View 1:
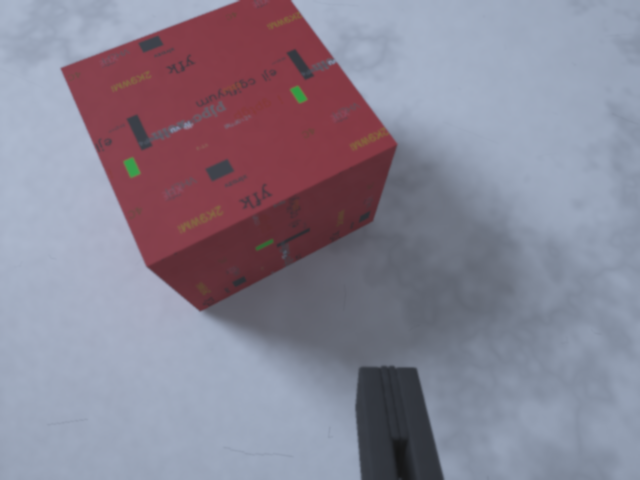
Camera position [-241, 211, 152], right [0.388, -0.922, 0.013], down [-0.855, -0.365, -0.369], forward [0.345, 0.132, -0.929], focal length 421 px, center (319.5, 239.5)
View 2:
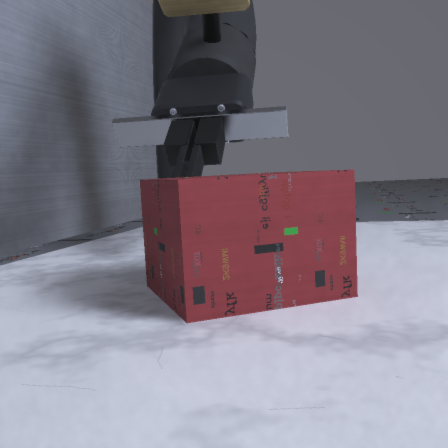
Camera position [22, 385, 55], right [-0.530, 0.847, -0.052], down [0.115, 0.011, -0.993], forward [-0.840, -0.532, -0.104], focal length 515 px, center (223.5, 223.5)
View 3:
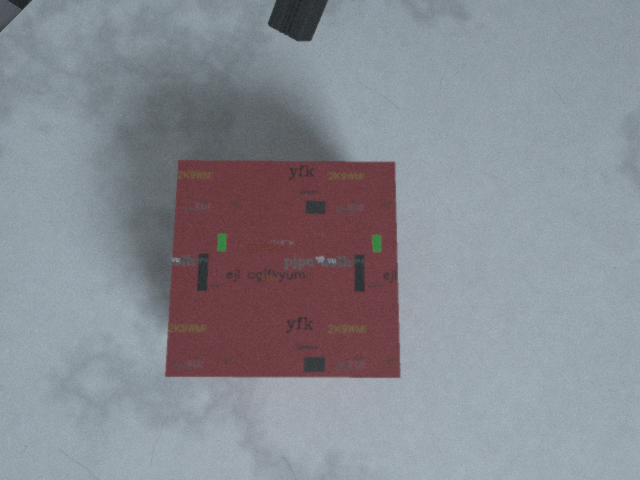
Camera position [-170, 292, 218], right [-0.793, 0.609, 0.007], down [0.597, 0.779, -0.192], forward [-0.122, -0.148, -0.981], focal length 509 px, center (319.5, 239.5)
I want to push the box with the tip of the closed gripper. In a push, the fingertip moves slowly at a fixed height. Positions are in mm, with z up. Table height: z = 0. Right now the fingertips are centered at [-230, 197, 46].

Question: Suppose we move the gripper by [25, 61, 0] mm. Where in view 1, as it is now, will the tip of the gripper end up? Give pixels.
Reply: [208, 209]

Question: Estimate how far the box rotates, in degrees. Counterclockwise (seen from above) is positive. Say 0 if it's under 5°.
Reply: -15

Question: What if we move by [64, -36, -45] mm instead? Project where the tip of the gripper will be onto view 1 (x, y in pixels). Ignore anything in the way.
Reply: [513, 267]

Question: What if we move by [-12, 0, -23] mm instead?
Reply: [357, 433]

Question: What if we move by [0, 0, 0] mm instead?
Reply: [384, 386]

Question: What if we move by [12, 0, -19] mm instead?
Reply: [387, 349]

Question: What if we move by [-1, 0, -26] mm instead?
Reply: [370, 392]

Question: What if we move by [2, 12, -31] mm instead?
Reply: [335, 368]
